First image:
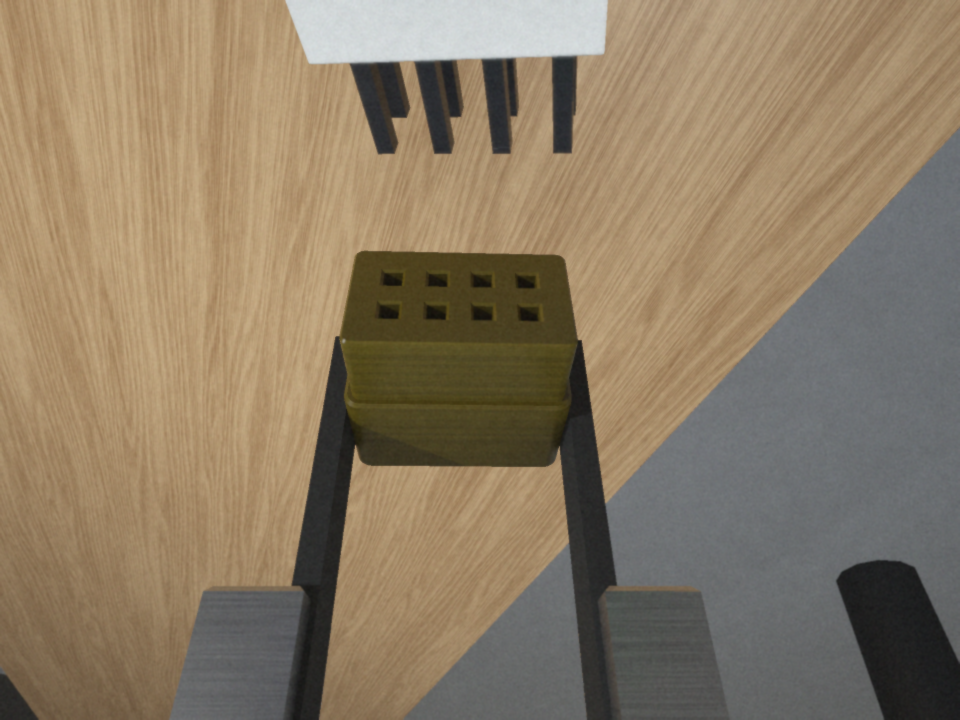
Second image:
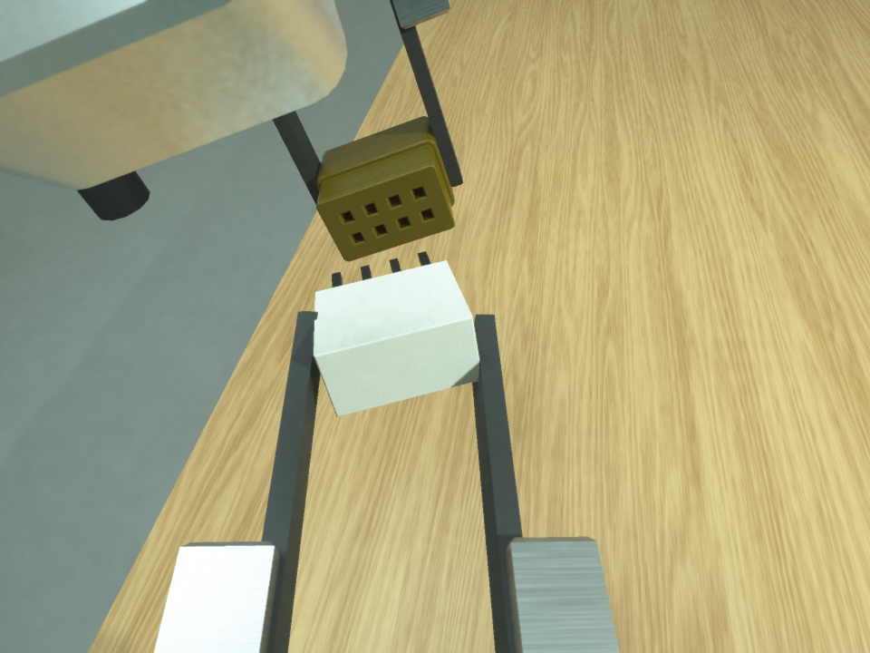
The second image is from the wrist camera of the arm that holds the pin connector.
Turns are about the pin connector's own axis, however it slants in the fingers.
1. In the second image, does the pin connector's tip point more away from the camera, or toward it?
away

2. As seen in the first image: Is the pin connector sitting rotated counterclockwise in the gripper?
yes

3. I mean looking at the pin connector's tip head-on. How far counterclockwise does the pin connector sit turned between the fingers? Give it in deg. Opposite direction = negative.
-13

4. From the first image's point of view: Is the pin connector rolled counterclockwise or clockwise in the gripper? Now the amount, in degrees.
counterclockwise, 13 deg
